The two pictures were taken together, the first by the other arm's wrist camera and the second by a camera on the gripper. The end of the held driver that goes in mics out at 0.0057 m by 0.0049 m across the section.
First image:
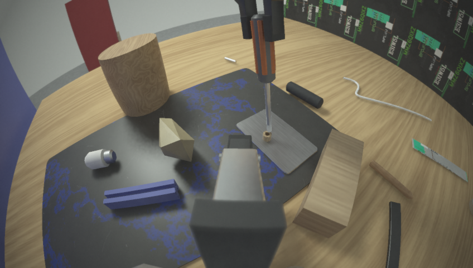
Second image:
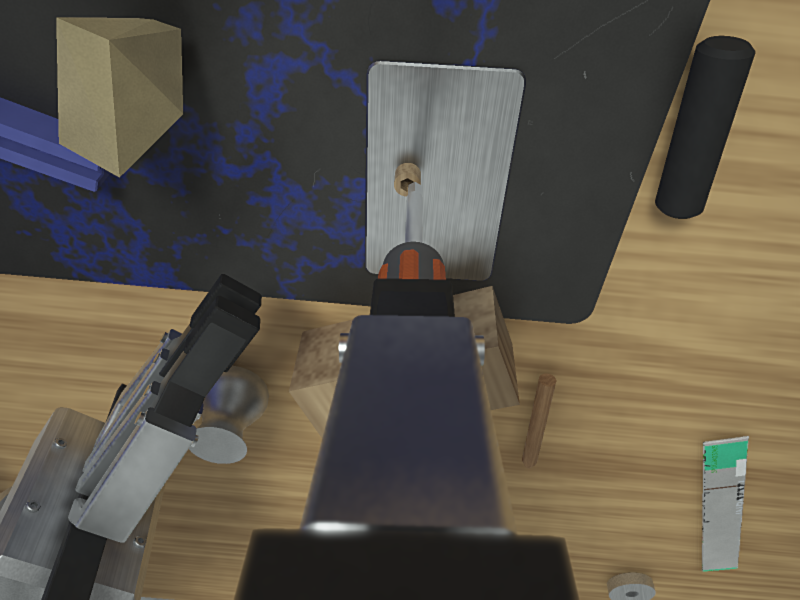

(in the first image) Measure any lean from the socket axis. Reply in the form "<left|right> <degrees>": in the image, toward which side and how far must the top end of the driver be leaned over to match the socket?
right 7

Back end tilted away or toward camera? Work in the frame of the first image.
away

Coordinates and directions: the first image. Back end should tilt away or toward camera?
toward

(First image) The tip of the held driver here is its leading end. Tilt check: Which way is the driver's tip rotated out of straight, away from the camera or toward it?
The tip is rotated 8° toward the camera.

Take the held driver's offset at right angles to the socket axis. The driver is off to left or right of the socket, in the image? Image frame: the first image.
Right

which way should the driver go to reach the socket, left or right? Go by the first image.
left

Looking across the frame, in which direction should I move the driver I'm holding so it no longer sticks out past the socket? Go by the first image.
To the left.

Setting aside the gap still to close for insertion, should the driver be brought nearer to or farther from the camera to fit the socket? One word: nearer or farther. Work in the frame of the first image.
nearer

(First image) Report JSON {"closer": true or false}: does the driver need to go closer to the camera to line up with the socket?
{"closer": true}
